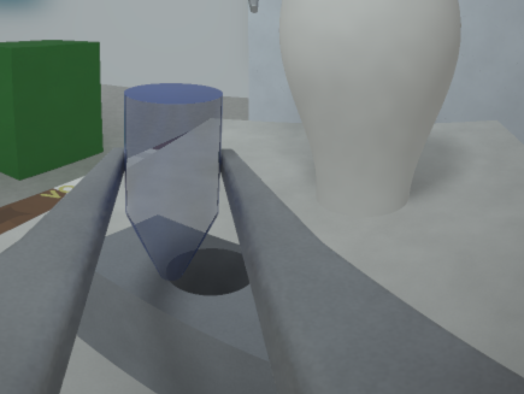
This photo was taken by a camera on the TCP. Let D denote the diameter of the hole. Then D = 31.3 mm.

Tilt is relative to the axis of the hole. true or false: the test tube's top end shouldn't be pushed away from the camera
false
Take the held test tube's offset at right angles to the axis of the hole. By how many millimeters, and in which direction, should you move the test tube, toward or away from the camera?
5.2 mm away from the camera
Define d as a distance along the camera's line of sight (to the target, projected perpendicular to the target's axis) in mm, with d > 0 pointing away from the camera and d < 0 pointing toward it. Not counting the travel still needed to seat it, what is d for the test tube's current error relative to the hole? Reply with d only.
-5.2
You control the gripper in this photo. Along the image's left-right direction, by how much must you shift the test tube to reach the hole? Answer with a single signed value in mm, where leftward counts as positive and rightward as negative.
-13.5 mm
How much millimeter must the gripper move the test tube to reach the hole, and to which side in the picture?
13.5 mm to the right
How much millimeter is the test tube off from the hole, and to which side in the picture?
13.5 mm to the left
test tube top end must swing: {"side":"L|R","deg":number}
{"side":"L","deg":2}
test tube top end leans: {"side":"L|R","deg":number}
{"side":"R","deg":2}
